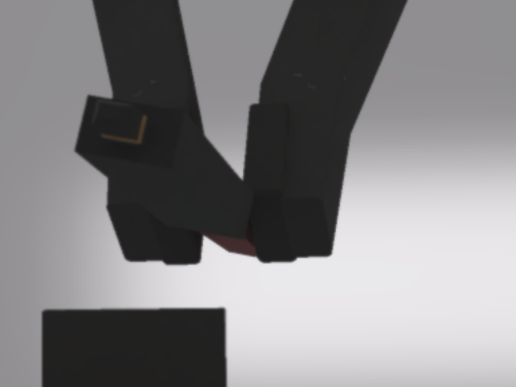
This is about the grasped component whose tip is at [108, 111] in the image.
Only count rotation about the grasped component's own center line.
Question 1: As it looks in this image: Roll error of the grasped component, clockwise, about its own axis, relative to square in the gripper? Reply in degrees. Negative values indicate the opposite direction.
12

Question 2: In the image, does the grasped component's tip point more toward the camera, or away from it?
toward

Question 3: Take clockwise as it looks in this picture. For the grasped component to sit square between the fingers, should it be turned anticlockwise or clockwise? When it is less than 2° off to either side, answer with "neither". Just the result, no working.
anticlockwise
